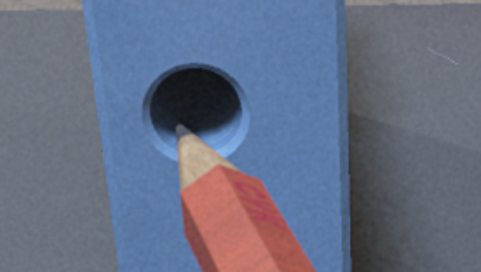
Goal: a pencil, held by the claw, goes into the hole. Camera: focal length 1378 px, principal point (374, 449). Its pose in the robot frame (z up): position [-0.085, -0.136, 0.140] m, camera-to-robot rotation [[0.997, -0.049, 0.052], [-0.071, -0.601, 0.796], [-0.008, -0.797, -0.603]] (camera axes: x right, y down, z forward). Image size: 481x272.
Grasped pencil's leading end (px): (180, 128)
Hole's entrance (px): (196, 115)
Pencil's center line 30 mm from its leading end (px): (243, 246)
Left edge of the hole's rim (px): (149, 115)
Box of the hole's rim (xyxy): [149, 71, 242, 157]
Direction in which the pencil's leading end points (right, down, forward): [-0.32, -0.57, 0.76]
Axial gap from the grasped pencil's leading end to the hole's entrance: 3.7 mm
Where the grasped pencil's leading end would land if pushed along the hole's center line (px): (179, 116)
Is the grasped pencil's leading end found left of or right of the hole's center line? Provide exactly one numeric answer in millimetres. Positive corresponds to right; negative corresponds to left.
-2.0
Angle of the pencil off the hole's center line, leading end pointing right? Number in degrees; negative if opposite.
-12
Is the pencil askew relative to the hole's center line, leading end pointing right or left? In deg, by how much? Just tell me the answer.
Left, 12°
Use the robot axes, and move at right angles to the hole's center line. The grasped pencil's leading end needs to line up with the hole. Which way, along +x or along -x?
+x
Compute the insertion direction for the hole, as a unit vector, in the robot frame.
[-0.05, 1.00, 0.00]
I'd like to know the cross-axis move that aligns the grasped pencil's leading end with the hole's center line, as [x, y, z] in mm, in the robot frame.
[2.0, 0.1, 0.0]
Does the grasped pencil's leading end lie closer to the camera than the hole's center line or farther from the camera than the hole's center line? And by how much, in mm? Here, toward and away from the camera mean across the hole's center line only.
Farther, 0.1 mm
